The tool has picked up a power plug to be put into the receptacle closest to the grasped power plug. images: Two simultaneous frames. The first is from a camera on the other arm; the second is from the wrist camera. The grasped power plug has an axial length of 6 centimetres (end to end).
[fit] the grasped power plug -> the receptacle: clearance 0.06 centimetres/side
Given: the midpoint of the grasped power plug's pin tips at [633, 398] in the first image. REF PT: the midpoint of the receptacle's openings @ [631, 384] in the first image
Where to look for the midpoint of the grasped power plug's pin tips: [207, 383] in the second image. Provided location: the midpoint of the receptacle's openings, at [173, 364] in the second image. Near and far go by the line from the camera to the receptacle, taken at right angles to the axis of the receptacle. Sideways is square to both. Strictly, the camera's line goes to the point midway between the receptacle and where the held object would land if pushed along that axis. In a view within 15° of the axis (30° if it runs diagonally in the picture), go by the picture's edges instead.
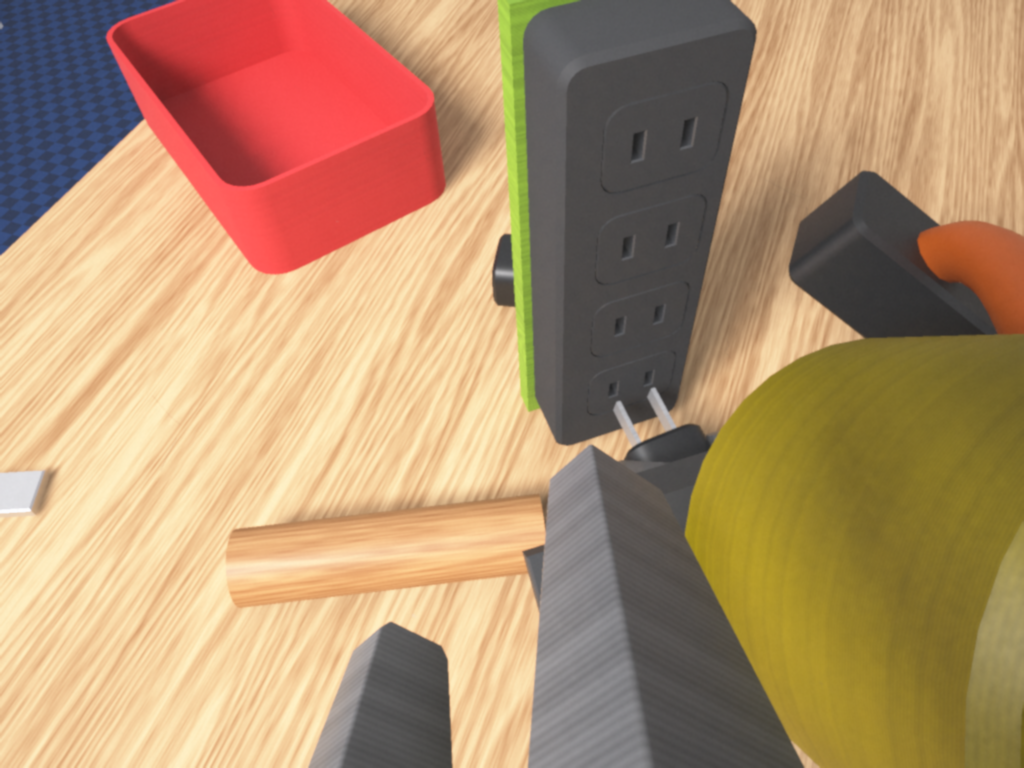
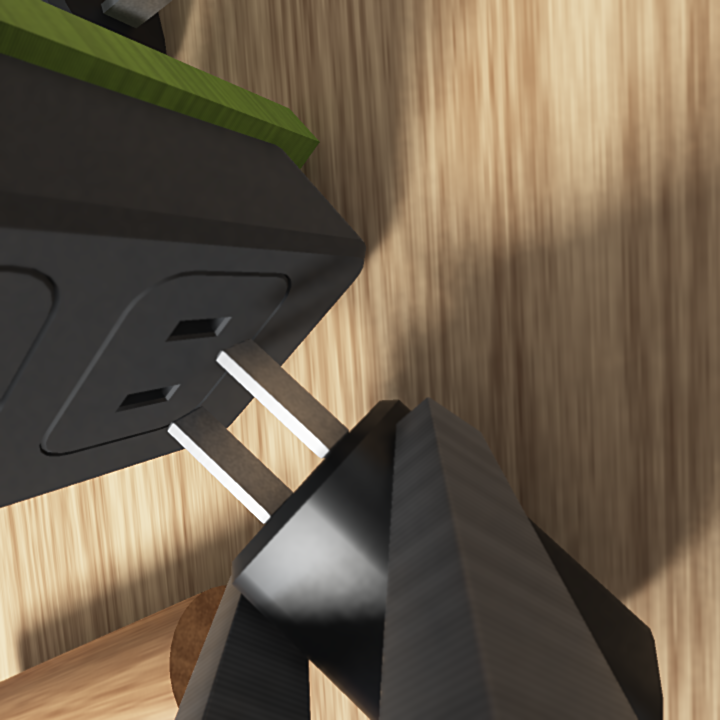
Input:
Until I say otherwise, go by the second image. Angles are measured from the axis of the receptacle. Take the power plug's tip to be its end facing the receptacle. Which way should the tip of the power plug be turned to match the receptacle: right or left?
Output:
Right
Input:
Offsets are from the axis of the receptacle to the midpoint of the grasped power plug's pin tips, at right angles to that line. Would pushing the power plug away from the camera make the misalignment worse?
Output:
Yes
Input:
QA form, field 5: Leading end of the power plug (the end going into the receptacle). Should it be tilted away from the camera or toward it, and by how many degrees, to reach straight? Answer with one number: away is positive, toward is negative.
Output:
7°
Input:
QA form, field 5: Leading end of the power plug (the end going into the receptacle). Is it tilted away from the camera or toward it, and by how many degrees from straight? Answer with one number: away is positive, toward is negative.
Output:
-7°
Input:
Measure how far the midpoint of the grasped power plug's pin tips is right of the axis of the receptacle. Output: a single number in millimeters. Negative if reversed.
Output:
2.0
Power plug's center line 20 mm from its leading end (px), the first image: [661, 451]
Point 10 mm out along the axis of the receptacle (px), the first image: [644, 407]
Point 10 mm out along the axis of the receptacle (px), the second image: [219, 429]
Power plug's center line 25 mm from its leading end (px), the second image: [354, 522]
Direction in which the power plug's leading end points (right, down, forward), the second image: [-0.74, -0.67, 0.09]
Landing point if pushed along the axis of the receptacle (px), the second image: [193, 363]
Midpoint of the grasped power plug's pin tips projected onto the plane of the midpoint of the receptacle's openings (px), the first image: [629, 390]
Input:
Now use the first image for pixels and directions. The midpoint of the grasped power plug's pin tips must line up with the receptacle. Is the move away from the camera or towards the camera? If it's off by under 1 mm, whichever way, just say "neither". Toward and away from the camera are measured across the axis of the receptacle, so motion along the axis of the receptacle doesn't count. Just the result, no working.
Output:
Towards
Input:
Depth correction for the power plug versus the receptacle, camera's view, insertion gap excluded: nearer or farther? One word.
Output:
nearer
